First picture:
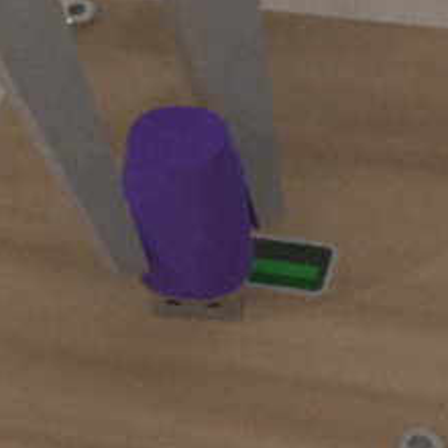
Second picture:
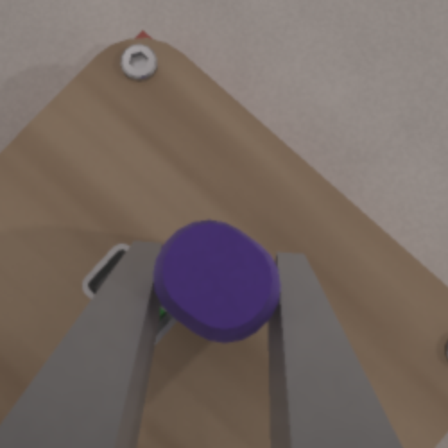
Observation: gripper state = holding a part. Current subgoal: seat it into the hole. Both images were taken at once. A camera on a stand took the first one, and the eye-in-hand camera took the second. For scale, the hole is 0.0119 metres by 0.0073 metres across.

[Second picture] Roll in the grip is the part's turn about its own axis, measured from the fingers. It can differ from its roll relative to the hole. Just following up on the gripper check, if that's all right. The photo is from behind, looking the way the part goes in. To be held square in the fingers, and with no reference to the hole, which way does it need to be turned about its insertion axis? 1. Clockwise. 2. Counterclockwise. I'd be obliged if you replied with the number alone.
2
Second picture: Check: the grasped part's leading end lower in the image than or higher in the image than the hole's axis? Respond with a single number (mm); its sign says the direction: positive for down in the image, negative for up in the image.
0
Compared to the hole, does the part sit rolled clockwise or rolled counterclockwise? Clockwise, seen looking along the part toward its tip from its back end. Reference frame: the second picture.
counterclockwise
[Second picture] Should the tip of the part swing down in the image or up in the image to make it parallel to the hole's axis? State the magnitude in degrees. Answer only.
0.0°
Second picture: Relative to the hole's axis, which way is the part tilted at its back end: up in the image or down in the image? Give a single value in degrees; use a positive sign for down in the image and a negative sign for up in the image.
0.0
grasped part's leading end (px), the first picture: (200, 299)
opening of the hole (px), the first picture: (280, 263)
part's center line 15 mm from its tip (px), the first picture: (188, 215)
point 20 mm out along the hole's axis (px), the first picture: (269, 148)
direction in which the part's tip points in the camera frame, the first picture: [0.12, 0.62, 0.77]
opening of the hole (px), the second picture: (135, 294)
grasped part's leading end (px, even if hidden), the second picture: (216, 294)
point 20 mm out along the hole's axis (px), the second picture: (115, 282)
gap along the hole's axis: 0 mm
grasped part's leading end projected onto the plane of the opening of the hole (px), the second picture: (216, 294)
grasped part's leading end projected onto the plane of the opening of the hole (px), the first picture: (200, 300)
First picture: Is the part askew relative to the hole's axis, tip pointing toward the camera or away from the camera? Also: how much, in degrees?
0.0°
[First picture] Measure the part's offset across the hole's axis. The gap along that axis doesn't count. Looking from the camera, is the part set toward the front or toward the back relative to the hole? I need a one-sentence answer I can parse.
It is set toward the front.
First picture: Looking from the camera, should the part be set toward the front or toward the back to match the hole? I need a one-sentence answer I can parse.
It should be set toward the back.
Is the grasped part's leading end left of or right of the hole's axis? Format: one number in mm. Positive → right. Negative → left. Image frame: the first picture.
-10
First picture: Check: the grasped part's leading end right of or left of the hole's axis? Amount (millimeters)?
left, 10 mm
